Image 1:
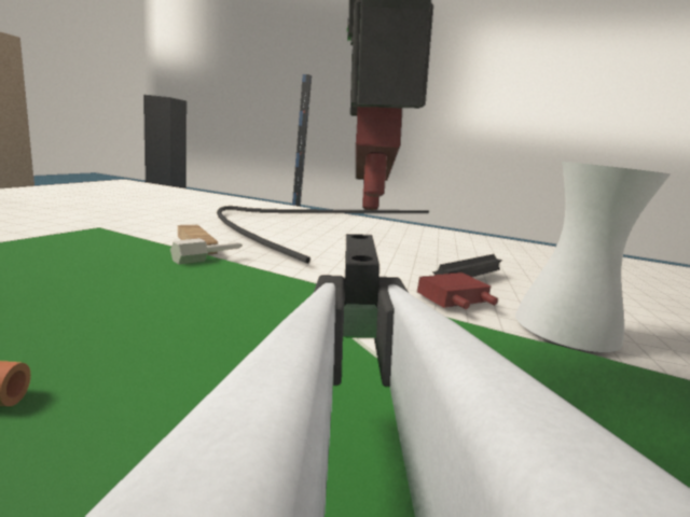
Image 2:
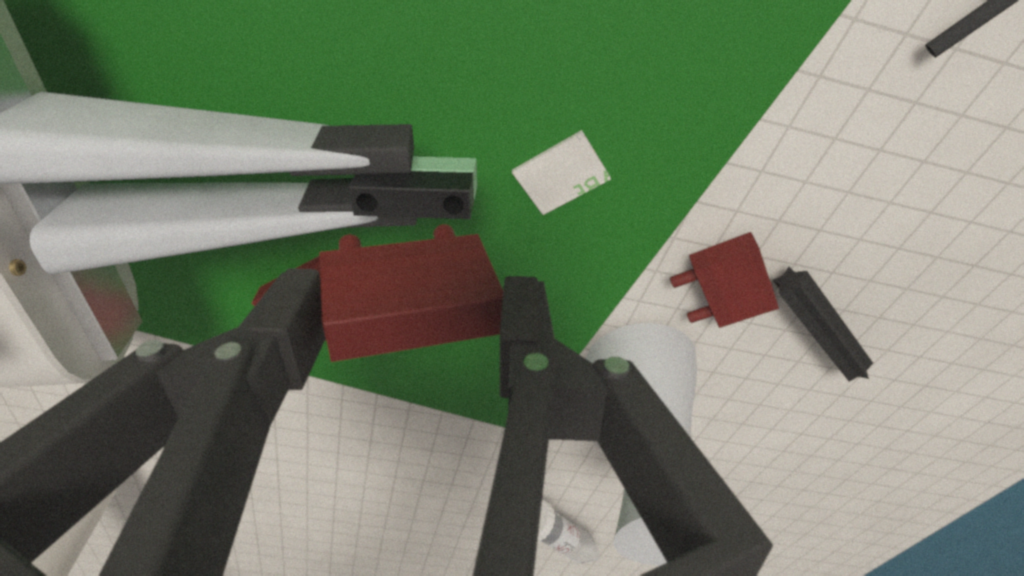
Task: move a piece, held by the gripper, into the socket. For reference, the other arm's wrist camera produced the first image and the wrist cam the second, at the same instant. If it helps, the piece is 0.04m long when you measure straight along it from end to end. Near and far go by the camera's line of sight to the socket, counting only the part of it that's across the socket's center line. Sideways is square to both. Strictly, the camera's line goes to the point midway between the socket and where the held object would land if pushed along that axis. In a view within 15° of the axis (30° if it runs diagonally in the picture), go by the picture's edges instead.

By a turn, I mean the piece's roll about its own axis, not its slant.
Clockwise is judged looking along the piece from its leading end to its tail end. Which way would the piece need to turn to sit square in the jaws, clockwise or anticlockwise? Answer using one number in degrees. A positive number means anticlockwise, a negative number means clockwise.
-2
